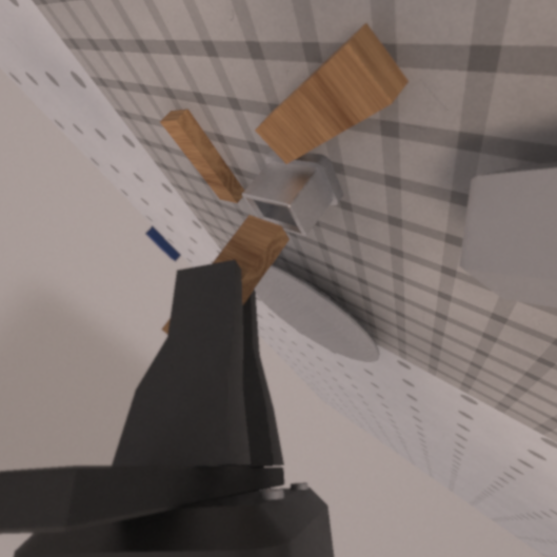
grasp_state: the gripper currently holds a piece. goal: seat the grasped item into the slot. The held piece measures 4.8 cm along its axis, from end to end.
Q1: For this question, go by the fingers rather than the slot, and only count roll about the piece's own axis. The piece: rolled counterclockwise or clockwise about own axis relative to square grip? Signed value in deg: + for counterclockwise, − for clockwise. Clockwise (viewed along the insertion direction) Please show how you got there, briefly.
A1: Across its tip, its midline runs from (253, 221) to (285, 232)
Square in the fingers, that would run from (252, 218) to (287, 234)
So it's rolled about 11° counterclockwise
Final answer: 11
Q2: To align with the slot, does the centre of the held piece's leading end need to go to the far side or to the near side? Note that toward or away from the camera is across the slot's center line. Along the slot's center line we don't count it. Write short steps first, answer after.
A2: Tip at (269, 226), slot at (273, 215)
Gap along the axis ≈ 4.9 mm
Pushed straight in, it lands at (277, 216)
Its miss has a component of 1.9 px to the near side
Scale that way ≈ 1.12 px/mm
Offset = 1.9 / 1.12 = 1.7 mm
Final answer: Far side
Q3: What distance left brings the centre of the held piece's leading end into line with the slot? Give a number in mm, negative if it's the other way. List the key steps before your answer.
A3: Tip at (269, 226), slot at (273, 215)
Gap along the axis ≈ 4.9 mm
Pushed straight in, it lands at (277, 216)
Its miss has a component of 4.1 px right
Scale that way ≈ 2.86 px/mm
Offset = 4.1 / 2.86 = 1.4 mm
Final answer: 1.4
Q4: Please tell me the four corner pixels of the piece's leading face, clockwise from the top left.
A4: (249, 214), (281, 225), (290, 239), (258, 227)
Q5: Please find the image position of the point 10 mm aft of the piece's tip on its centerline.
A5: (252, 249)
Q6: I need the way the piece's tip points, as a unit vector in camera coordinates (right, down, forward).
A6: [0.57, -0.78, 0.25]
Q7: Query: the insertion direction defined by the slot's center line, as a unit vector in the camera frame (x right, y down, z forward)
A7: [0.59, -0.76, 0.27]
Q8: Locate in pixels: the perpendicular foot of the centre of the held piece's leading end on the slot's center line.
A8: (264, 225)
